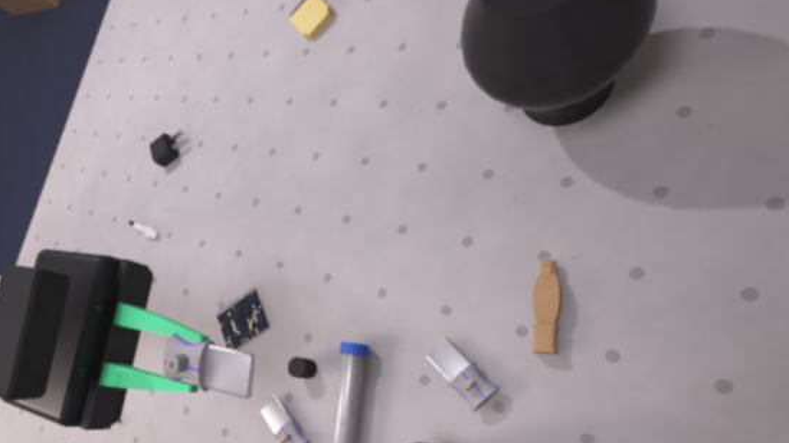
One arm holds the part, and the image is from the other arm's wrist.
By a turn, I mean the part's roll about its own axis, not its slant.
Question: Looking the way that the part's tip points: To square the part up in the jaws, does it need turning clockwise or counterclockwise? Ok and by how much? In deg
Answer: Counterclockwise, 11°
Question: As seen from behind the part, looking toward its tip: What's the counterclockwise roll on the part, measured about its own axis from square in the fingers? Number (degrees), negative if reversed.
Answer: -11
